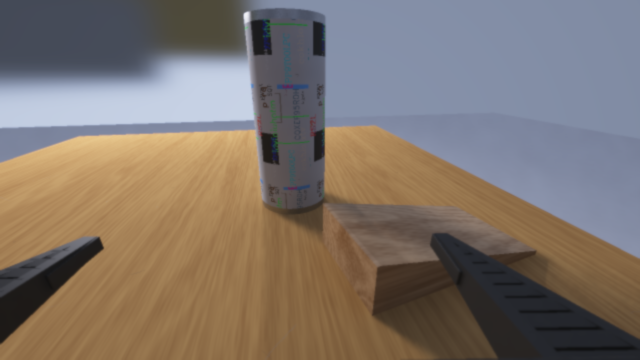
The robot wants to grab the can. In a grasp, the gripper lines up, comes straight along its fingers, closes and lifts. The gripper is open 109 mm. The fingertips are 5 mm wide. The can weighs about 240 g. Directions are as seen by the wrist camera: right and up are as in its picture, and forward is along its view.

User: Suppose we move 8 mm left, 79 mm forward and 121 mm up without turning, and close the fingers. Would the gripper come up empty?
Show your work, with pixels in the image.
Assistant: Open fingertips: [195, 23] and [365, 23]
Their height above the table: 129 mm
Way in: clear.
The fingers overlap it by 19 mm from their tips.
Width at the pads: 49 mm
Once gripped, the pads press on it about 20° from head-on.
Weight: about 240 g
Center of mass: [290, 120]
The pads can hold that.
Answer: No.

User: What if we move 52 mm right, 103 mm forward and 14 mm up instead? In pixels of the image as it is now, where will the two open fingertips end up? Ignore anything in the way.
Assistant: [293, 189] and [441, 188]

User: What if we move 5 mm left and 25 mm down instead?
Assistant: [87, 316] and [416, 312]
